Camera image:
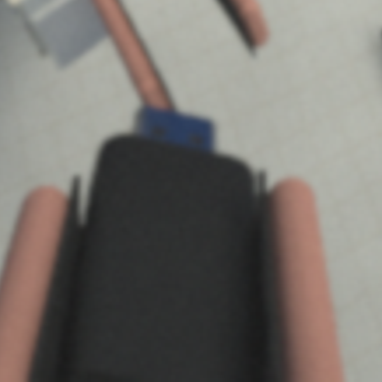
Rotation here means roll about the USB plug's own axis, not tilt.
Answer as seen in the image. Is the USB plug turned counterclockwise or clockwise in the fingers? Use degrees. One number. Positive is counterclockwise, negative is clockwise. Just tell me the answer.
-14

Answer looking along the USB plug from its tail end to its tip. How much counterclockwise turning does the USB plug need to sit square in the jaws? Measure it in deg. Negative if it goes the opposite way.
14

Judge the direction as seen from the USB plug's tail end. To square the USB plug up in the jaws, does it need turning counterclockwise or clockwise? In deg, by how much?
Counterclockwise, 14°

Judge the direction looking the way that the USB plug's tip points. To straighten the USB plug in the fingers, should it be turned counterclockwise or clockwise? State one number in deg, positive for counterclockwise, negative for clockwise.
14
